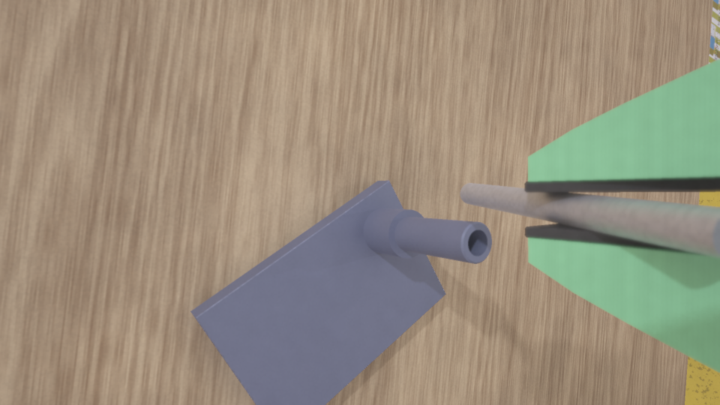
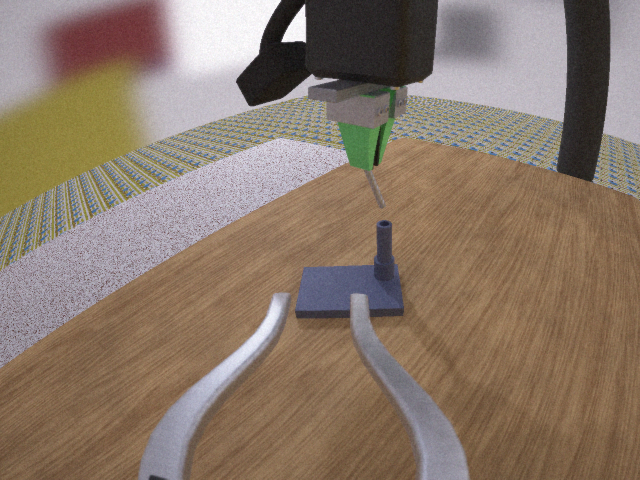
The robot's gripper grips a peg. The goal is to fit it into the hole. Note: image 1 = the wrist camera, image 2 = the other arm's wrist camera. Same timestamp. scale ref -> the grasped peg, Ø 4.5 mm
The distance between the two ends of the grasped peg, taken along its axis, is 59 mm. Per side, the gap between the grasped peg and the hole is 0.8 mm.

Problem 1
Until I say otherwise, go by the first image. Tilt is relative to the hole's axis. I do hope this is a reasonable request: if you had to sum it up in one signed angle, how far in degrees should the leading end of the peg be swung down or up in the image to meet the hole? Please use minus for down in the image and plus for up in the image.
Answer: -5°

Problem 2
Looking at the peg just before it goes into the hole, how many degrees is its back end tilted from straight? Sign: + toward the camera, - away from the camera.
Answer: +21°

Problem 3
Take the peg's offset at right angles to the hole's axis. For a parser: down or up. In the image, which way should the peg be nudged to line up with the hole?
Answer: down

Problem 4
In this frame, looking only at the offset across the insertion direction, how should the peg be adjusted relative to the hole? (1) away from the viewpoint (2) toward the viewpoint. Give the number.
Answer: 1

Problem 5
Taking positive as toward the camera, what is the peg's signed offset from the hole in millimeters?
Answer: +7.6 mm

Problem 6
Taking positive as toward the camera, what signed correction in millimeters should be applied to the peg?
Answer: -7.6 mm
